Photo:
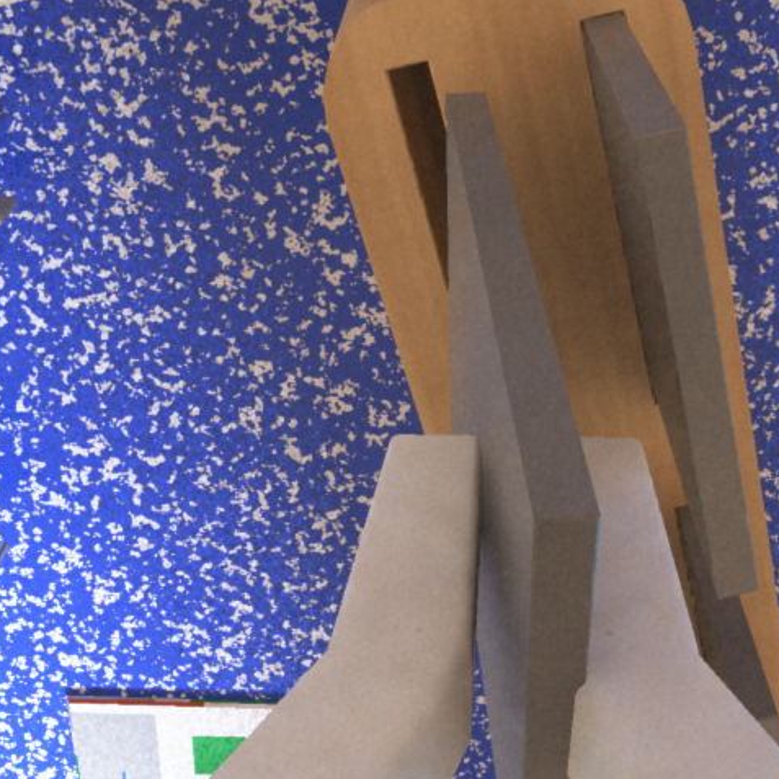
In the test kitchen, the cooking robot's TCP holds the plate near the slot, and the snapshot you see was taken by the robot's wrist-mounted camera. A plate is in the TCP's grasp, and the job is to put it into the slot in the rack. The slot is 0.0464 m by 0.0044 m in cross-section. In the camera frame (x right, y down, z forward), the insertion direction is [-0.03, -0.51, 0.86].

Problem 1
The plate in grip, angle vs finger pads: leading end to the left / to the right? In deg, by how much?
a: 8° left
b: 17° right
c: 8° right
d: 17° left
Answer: a
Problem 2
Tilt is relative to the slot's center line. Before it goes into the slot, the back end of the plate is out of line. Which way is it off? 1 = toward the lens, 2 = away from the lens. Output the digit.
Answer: 2
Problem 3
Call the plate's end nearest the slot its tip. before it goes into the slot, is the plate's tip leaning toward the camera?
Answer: yes
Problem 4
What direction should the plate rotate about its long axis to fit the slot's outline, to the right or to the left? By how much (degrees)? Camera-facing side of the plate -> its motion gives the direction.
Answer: left, 13°
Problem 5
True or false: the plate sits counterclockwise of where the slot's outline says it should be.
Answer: False.
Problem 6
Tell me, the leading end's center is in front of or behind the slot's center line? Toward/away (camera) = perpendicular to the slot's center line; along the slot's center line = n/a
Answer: behind
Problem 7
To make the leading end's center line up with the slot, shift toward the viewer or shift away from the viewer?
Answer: toward
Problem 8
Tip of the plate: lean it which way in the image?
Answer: Right
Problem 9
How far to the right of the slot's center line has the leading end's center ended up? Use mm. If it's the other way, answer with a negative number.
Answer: 0.4
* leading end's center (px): [466, 288]
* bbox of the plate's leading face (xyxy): [445, 91, 485, 448]
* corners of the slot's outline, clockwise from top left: [387, 71], [427, 61], [525, 431], [490, 438]
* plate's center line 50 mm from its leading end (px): [526, 619]
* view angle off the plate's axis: 32°
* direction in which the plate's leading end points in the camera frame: [-0.11, -0.62, 0.78]
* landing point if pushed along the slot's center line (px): [466, 277]
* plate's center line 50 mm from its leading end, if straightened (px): [476, 561]
